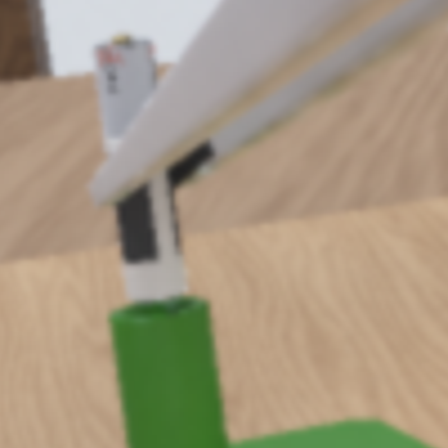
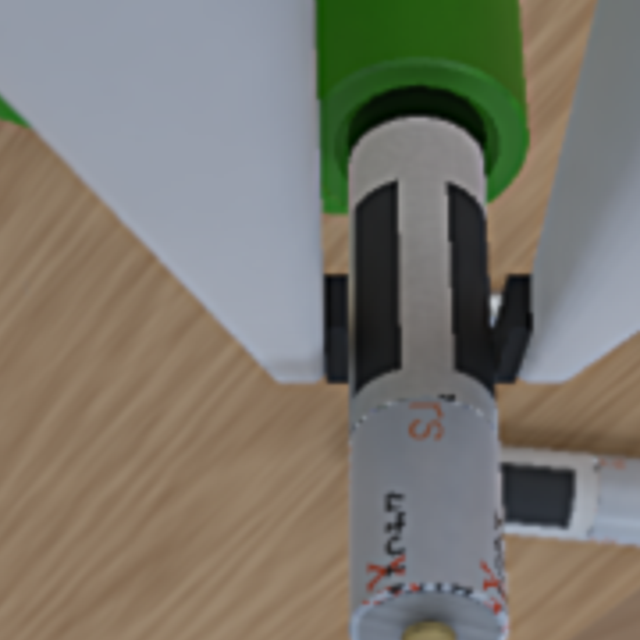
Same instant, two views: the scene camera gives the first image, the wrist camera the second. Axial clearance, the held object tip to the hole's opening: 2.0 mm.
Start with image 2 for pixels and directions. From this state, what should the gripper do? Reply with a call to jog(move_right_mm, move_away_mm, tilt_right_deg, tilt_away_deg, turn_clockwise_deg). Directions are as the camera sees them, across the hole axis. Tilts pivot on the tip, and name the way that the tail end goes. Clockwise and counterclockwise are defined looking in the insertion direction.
jog(0.1, 0.1, 0, 0, 0)
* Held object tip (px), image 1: [157, 295]
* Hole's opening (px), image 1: [158, 307]
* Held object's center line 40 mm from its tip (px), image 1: [125, 65]
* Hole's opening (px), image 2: [417, 148]
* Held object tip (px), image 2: [416, 164]
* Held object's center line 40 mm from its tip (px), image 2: [427, 584]
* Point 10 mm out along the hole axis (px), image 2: [419, 239]
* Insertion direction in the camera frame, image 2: [0.00, -0.81, 0.59]
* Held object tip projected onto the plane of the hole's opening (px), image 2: [415, 147]
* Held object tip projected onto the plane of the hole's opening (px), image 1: [159, 307]

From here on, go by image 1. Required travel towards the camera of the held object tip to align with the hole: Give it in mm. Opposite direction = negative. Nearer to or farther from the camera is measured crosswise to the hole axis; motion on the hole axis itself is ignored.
0.0
